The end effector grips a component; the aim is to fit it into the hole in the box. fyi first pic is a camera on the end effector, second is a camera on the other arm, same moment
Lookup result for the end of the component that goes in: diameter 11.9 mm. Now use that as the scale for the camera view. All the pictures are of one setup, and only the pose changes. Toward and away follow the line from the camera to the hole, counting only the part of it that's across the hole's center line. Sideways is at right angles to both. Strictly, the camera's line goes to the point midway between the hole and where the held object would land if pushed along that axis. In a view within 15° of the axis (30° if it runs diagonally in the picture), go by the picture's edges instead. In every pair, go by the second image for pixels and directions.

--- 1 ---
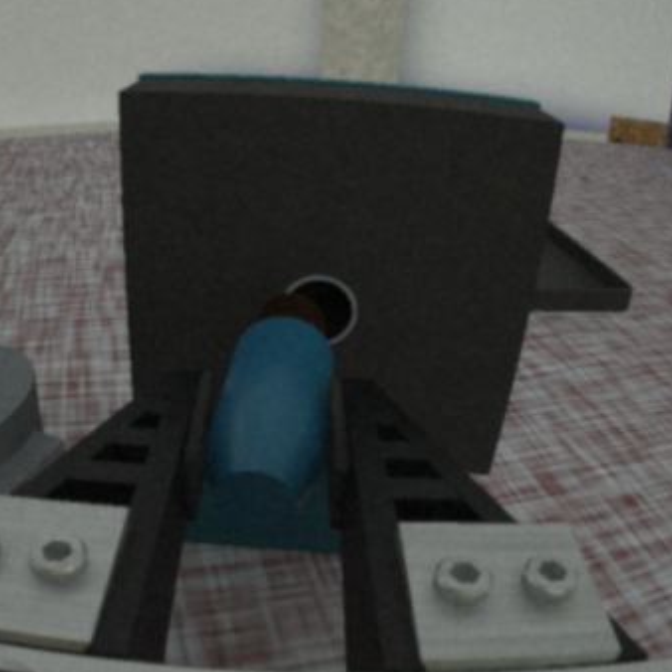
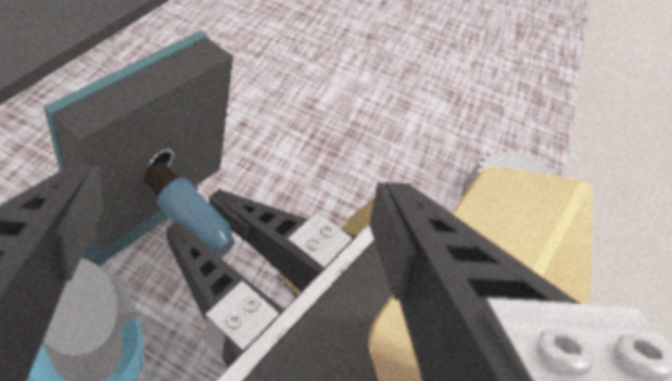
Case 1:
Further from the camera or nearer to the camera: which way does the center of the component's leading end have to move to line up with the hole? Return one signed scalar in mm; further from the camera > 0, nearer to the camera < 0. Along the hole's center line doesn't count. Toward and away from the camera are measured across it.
1
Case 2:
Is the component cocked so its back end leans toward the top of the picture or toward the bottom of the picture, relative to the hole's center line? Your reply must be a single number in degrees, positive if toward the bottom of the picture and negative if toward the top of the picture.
4
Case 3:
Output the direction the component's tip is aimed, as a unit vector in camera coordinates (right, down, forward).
[-0.64, -0.63, 0.44]
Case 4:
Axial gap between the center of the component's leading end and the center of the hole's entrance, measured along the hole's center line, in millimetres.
0 mm

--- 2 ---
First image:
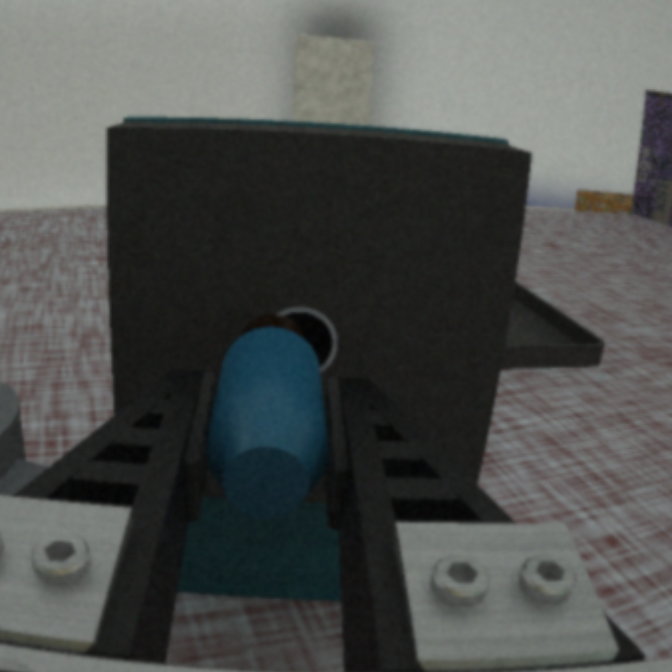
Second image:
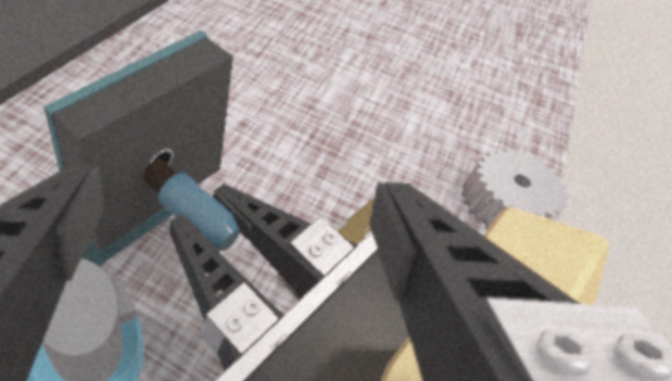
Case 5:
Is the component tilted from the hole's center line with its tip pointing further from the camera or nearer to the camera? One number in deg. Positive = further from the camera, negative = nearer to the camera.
0
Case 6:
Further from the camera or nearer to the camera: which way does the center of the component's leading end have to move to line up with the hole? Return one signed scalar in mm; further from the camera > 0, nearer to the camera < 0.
2
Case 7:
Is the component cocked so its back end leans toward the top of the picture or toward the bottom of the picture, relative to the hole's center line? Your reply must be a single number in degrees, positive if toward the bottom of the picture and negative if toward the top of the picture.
0
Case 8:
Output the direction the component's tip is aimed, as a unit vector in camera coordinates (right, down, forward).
[-0.69, -0.57, 0.44]
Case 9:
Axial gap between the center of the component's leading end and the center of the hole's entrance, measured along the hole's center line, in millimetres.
0 mm

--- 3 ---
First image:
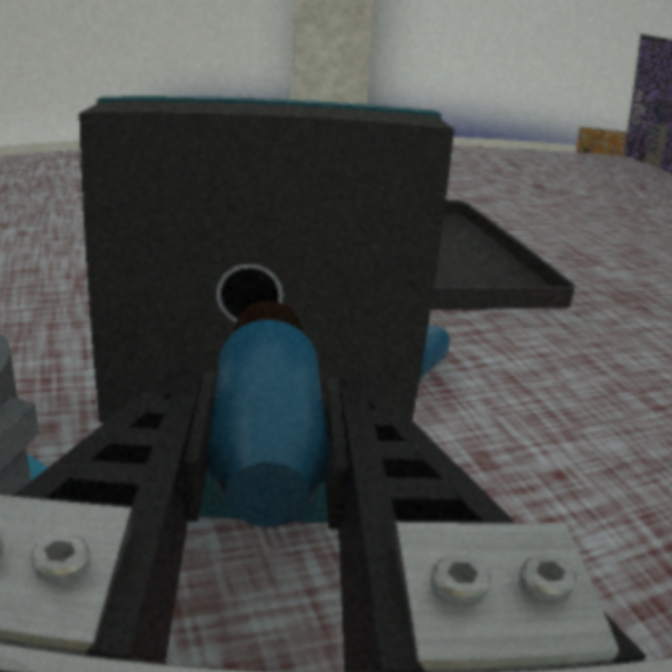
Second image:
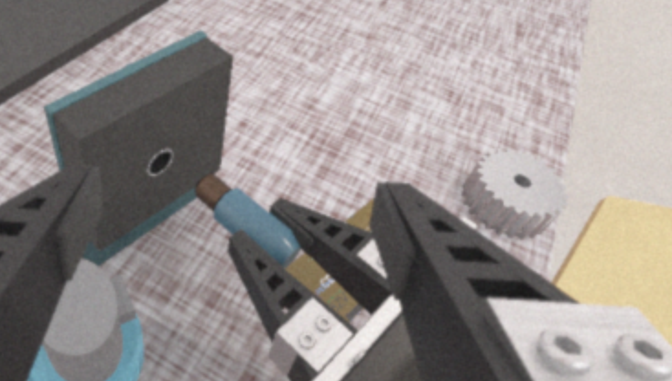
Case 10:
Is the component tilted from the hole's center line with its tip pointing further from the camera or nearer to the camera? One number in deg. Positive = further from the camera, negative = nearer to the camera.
-1
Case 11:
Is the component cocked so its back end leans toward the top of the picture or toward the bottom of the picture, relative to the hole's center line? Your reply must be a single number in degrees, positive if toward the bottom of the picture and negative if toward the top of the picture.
-2
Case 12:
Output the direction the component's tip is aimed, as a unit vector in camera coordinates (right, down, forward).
[-0.71, -0.56, 0.43]
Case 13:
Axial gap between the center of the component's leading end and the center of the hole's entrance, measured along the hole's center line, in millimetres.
21 mm

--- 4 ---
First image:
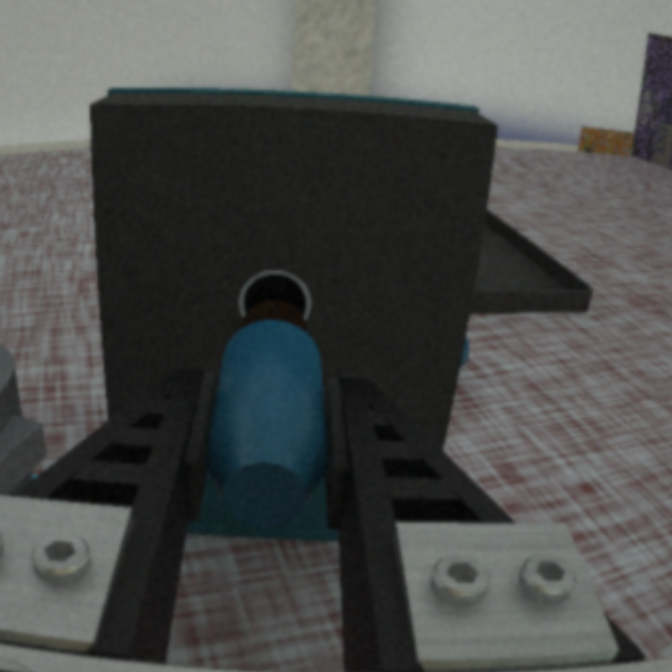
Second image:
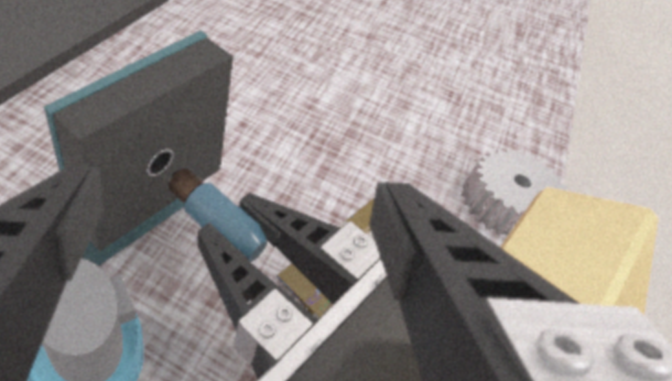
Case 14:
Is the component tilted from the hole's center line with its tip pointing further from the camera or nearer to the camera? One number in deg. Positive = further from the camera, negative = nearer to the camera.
0
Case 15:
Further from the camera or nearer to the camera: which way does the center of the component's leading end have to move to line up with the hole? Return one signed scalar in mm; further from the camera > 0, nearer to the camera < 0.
0
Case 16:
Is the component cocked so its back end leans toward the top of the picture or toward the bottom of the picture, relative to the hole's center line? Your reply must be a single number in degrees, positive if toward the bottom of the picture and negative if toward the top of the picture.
0
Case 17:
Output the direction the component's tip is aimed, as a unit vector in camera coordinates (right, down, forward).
[-0.69, -0.58, 0.44]
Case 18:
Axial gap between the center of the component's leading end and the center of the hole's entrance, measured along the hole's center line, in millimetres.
10 mm

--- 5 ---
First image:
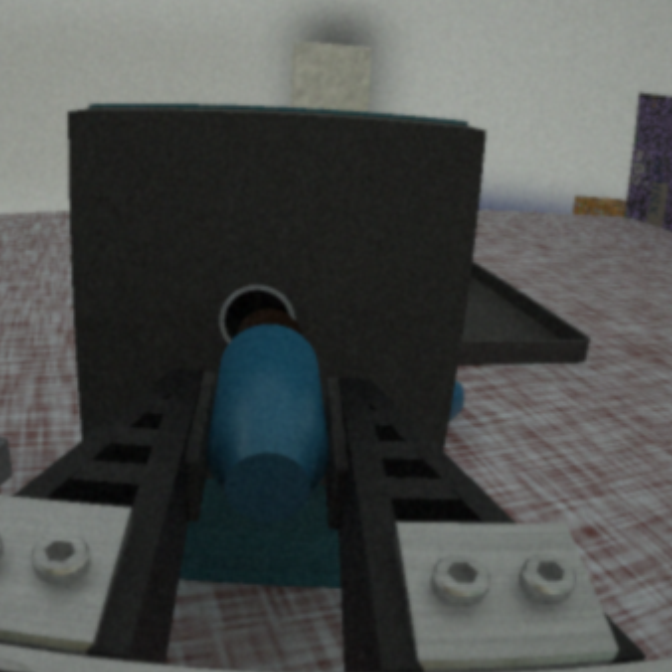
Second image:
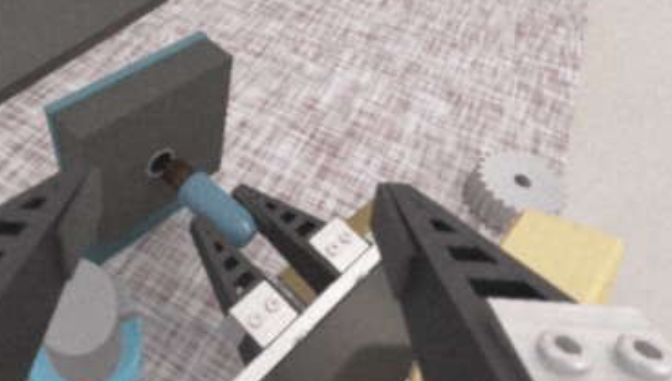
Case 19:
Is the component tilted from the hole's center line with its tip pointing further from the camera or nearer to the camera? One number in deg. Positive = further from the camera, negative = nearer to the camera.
-3
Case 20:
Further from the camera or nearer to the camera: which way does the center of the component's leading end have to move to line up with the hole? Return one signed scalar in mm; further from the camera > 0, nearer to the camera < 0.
-3
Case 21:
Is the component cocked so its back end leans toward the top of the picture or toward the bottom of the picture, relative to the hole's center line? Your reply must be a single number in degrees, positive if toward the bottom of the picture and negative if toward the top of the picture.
0
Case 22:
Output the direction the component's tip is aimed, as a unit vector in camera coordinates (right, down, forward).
[-0.70, -0.60, 0.40]
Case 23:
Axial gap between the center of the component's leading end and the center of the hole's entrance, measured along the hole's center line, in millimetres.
3 mm
